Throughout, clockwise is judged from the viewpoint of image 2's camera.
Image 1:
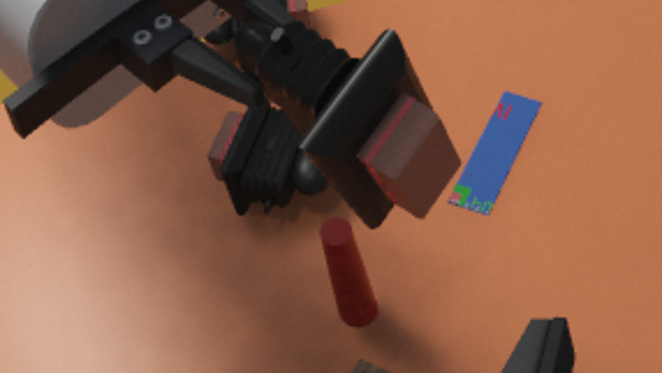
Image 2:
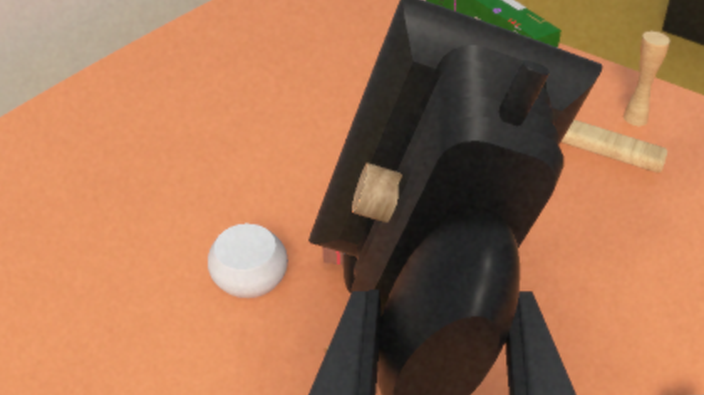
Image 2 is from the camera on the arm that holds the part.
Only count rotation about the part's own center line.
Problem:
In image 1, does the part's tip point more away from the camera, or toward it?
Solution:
Toward
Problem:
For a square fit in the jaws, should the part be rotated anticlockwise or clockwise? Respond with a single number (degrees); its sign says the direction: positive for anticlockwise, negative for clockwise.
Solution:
21
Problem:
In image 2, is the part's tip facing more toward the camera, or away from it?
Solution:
Away
